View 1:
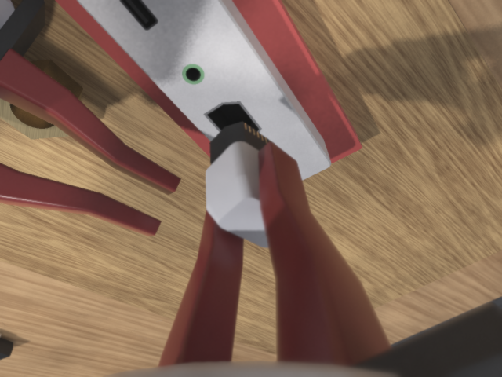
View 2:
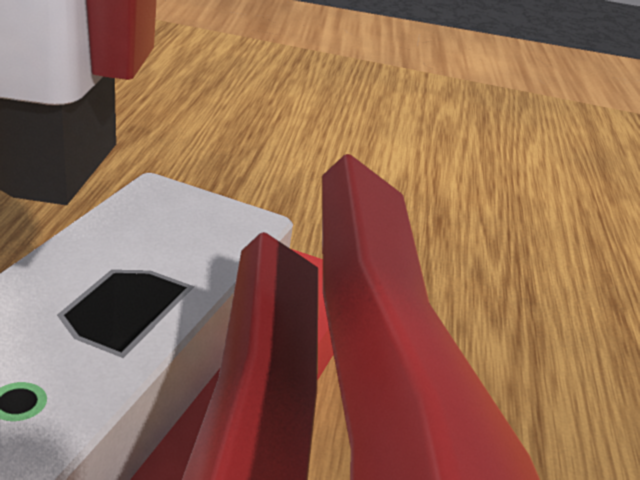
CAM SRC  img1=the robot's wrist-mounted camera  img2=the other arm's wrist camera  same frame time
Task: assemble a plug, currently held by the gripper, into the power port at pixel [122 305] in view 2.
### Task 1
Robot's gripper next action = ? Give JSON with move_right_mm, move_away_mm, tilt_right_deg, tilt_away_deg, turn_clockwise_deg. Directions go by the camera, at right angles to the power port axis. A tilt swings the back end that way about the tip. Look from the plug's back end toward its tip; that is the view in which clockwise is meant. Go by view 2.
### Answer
{"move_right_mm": 12.1, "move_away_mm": 1.6, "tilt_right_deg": 2, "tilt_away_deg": -1, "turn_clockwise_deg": 15}
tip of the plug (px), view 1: (246, 145)
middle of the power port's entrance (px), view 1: (235, 124)
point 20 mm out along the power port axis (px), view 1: (237, 153)
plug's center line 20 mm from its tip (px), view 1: (252, 181)
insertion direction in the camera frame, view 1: [-0.07, -0.70, 0.71]
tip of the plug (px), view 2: (51, 167)
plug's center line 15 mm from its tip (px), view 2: (45, 80)
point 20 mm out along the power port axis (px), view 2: (125, 214)
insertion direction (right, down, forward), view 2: [-0.15, 0.84, 0.52]
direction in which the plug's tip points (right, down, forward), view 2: [-0.11, 0.86, 0.51]
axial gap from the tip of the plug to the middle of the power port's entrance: 30 mm
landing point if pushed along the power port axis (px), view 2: (55, 312)
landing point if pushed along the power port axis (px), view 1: (242, 101)

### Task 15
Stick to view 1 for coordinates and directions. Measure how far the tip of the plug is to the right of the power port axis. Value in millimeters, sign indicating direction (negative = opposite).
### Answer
4

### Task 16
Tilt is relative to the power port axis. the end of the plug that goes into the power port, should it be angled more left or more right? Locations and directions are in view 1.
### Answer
right

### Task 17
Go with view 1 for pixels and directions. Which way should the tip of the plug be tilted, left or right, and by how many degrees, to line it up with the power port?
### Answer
Right, 2 degrees
